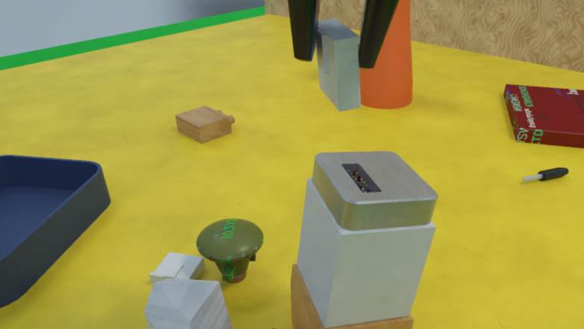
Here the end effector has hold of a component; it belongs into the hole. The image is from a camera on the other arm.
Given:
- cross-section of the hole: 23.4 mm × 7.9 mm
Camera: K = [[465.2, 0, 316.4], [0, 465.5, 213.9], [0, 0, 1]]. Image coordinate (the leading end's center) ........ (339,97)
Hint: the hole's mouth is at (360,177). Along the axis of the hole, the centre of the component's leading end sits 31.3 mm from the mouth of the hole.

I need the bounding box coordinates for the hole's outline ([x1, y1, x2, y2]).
[340, 163, 382, 192]

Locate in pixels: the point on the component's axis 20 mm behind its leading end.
(334,36)

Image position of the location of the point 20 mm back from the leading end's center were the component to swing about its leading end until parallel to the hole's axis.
(348,35)

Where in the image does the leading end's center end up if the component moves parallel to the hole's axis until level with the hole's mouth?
(327,179)

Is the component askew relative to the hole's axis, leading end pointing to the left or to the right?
Right

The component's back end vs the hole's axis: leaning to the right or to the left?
Left

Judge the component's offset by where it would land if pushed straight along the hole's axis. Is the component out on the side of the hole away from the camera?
No

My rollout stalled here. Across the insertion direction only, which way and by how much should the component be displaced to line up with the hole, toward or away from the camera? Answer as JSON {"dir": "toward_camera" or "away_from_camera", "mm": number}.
{"dir": "away_from_camera", "mm": 6.1}

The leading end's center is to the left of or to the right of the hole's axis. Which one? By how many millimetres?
Left, 12.4 mm

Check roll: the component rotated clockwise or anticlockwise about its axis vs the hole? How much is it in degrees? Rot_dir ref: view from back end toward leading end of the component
Clockwise, 2.0°

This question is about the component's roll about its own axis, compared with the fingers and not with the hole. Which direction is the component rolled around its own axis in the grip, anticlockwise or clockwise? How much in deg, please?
Anticlockwise, 20.9°

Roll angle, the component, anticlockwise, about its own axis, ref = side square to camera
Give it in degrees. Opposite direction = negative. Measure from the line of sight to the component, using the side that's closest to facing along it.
16.3

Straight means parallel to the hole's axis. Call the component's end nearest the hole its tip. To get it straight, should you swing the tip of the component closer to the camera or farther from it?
closer

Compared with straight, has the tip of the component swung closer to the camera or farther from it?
farther

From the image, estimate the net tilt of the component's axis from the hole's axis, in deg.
13.3°
